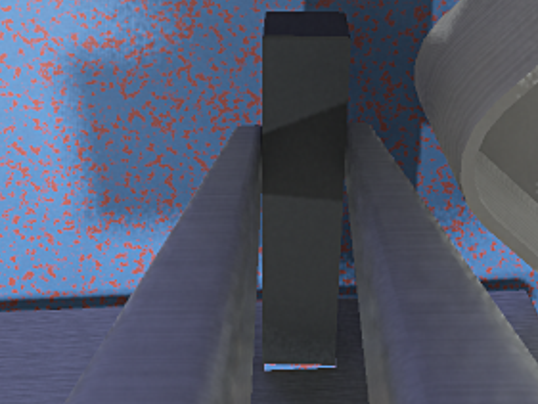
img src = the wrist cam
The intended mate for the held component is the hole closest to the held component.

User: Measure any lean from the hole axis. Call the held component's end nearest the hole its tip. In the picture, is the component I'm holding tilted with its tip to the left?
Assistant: Yes

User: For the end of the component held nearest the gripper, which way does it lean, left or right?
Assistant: right

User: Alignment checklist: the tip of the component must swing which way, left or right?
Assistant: right
